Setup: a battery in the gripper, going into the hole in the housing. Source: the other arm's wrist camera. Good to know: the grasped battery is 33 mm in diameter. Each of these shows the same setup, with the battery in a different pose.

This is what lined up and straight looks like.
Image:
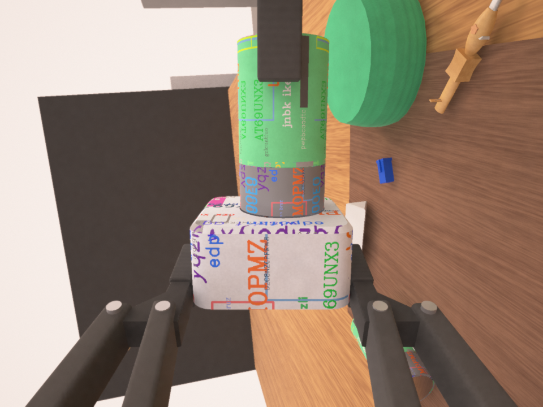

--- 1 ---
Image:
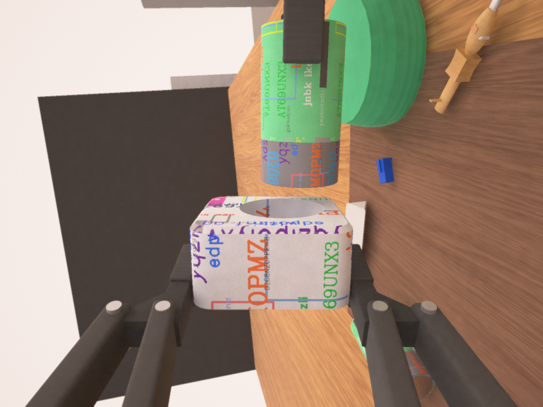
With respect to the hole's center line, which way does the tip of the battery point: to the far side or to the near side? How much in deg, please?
far side, 1.9 degrees
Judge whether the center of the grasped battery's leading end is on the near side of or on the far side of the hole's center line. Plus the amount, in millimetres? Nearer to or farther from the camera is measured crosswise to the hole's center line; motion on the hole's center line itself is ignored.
far side, 16 mm
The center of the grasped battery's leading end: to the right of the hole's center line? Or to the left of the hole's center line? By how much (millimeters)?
right, 7 mm
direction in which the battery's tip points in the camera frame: [-0.01, 0.97, 0.26]

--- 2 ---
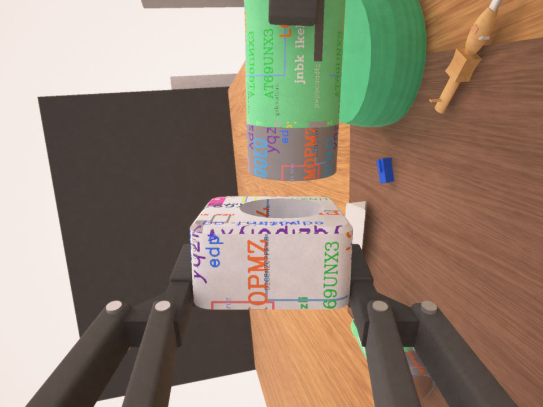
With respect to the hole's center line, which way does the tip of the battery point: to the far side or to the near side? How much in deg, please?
far side, 5.2 degrees
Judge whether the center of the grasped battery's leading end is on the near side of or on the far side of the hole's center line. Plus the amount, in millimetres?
near side, 4 mm
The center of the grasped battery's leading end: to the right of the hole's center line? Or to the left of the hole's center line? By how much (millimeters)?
right, 4 mm
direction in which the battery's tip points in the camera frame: [0.00, 0.95, 0.31]

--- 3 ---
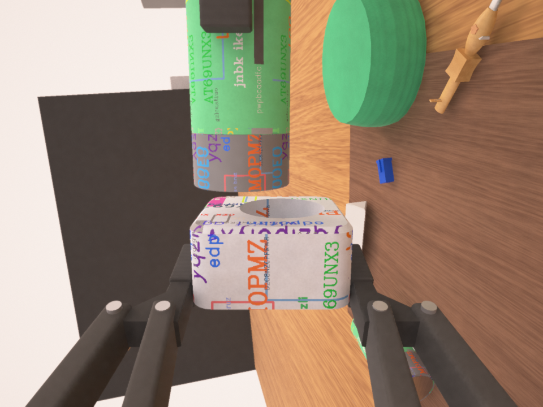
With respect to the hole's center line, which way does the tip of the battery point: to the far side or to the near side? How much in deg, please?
0.0 degrees
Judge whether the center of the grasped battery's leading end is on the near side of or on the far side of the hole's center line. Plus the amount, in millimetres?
near side, 14 mm
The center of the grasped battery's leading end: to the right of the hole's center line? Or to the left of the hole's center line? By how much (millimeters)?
left, 15 mm
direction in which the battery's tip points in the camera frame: [0.00, 0.97, 0.22]

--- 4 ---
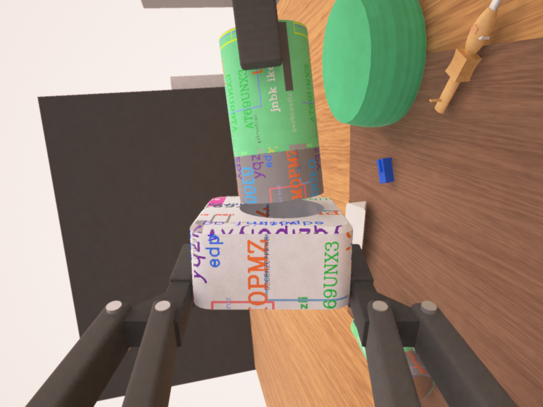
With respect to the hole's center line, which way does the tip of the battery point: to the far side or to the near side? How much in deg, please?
near side, 4.9 degrees
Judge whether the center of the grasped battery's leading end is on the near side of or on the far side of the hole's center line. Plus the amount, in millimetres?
0 mm
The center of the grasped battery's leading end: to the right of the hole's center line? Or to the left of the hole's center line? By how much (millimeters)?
0 mm
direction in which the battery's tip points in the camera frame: [0.12, 0.98, 0.13]

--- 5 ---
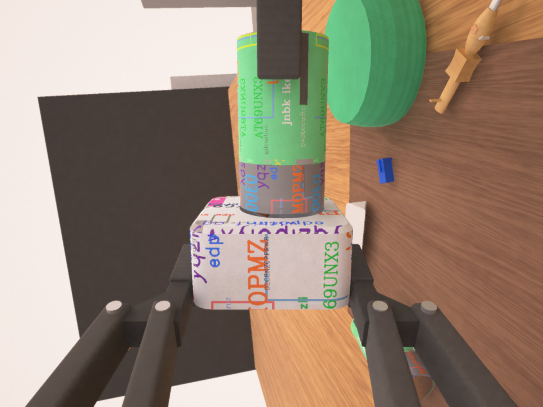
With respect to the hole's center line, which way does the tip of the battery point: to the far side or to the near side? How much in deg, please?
near side, 0.1 degrees
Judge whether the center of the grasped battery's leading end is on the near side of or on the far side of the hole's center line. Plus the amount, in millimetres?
0 mm
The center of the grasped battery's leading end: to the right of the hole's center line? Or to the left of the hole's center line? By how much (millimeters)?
0 mm
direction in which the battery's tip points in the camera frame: [0.00, 0.98, 0.22]

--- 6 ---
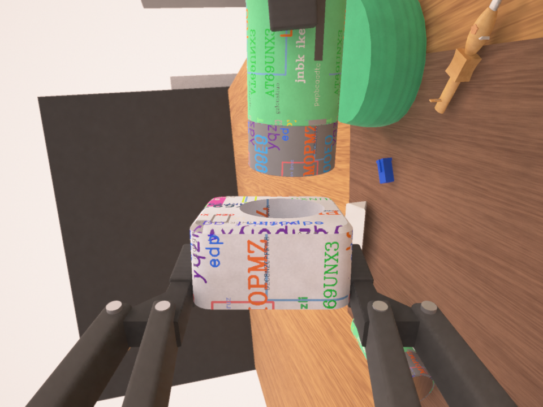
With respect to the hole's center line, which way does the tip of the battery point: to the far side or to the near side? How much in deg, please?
far side, 8.8 degrees
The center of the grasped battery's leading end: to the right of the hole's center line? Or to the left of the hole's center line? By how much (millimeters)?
right, 4 mm
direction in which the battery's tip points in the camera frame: [-0.01, 0.93, 0.37]

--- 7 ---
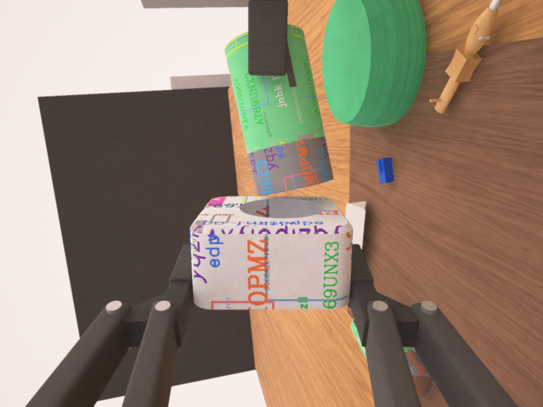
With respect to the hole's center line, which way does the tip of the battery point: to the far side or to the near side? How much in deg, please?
near side, 7.4 degrees
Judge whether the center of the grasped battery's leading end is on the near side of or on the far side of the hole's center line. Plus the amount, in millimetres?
far side, 12 mm
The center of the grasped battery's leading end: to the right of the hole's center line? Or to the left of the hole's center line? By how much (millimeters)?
right, 5 mm
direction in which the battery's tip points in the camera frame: [0.22, 0.97, 0.08]
